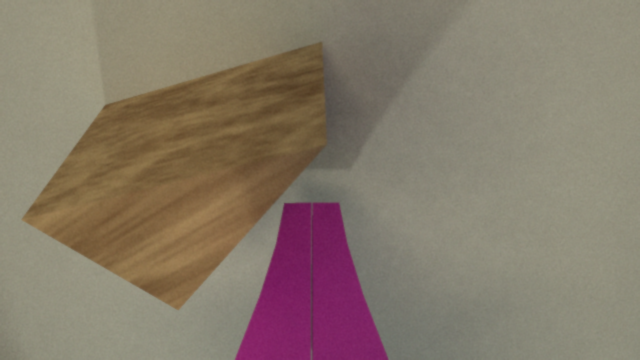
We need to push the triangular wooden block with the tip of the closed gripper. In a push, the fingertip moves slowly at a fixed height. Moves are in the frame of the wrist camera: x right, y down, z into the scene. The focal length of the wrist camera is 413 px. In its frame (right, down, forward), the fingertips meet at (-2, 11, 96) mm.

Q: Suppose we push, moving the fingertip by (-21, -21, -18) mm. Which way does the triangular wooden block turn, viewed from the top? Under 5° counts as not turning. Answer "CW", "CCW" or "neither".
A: CCW

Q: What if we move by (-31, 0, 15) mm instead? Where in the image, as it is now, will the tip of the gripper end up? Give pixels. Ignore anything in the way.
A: (198, 220)

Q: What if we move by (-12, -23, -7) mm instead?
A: (253, 123)
